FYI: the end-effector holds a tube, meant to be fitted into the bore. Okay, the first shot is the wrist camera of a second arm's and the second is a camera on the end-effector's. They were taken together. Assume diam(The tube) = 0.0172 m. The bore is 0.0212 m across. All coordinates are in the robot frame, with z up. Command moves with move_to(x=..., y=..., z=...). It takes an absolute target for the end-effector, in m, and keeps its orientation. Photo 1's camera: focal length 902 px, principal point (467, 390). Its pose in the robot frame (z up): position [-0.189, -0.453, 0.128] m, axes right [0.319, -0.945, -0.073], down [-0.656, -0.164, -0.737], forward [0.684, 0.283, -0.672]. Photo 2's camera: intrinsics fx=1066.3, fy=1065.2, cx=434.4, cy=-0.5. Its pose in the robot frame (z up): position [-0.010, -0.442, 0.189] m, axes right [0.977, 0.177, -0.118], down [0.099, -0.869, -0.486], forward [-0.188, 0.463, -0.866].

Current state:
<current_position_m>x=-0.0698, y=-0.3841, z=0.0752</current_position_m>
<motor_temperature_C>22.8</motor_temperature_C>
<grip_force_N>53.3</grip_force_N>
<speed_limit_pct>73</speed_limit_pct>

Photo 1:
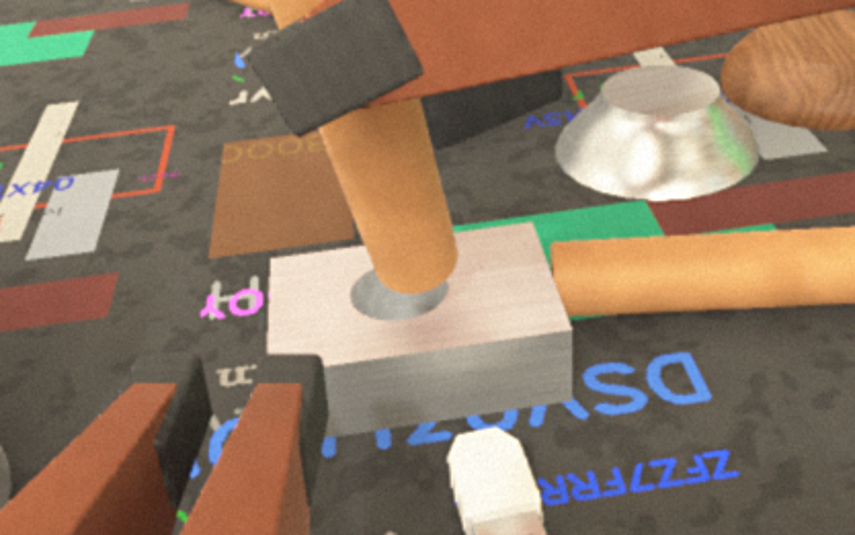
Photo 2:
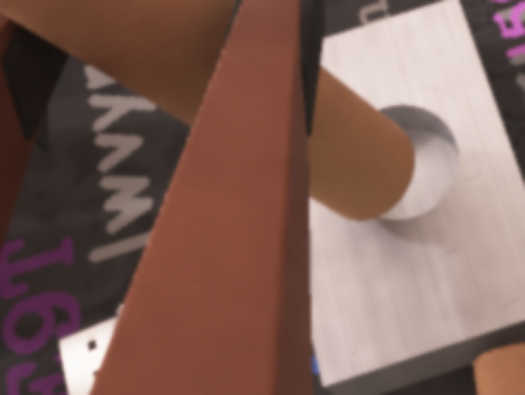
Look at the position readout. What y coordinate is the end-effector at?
-0.3841

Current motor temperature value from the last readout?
22.8 C

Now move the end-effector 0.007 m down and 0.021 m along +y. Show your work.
Now at x=-0.0698, y=-0.3841, z=0.0752
Move by x=0.0000, y=0.0210, z=-0.0070
x: -0.0698 + 0.0000 = -0.0698
y: -0.3841 + 0.0210 = -0.3631
z: 0.0752 - 0.0070 = 0.0682
Answer: move_to(x=-0.0698, y=-0.3631, z=0.0682)
